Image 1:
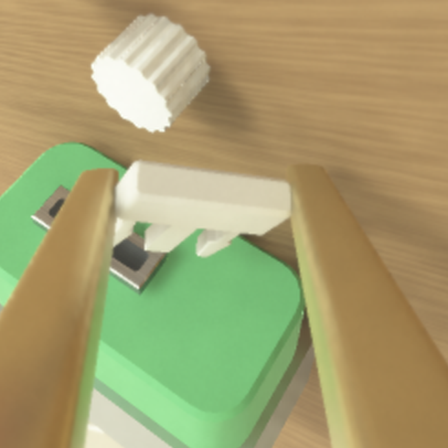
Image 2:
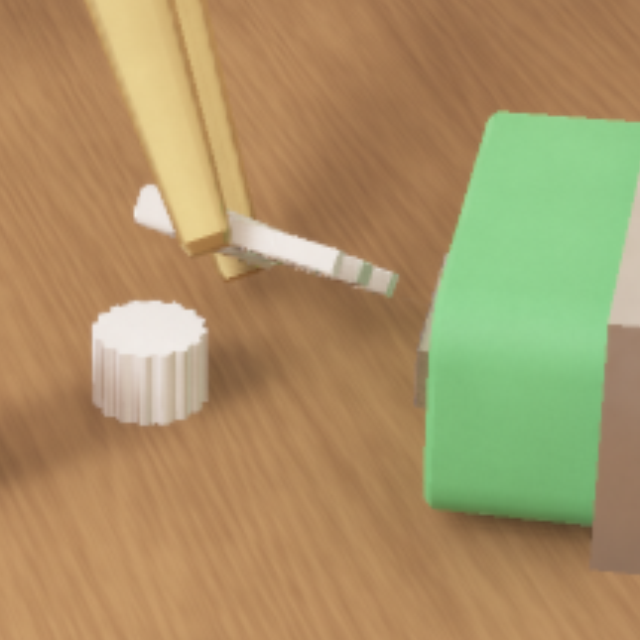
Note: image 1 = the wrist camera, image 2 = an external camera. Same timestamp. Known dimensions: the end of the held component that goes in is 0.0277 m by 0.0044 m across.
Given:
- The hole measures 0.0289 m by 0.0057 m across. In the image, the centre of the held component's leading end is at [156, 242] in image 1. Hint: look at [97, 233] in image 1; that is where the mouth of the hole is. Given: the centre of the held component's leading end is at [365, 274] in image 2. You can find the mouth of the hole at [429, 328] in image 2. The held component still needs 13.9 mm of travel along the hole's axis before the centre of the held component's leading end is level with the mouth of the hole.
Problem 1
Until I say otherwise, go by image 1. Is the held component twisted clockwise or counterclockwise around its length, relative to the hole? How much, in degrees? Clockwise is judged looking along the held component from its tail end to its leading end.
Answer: counterclockwise, 35°
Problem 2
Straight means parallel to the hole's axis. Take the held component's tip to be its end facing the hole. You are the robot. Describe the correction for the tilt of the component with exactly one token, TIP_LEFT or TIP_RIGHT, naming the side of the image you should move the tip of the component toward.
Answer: TIP_RIGHT
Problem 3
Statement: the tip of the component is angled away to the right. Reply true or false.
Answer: false
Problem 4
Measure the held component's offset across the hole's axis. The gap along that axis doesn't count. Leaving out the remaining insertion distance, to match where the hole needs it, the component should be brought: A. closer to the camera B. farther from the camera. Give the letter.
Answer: B
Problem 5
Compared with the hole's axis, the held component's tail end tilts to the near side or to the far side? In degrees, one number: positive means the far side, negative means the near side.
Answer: -17
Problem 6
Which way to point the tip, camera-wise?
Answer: Toward the camera.
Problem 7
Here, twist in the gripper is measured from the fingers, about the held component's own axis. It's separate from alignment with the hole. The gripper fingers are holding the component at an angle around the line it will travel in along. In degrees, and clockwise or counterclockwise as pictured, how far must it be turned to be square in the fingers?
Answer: 2 degrees, counterclockwise
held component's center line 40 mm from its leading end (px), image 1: [215, 188]
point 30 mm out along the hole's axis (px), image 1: [81, 167]
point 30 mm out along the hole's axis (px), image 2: [256, 313]
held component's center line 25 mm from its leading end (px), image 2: [247, 238]
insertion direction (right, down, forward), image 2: [0.97, 0.11, -0.24]
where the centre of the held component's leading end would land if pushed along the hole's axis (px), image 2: [444, 281]
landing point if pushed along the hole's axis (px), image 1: [159, 269]
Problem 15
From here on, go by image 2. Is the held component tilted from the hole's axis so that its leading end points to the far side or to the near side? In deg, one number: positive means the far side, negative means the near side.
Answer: -21
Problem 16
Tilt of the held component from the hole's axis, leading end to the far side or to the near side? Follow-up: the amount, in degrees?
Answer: near side, 21°
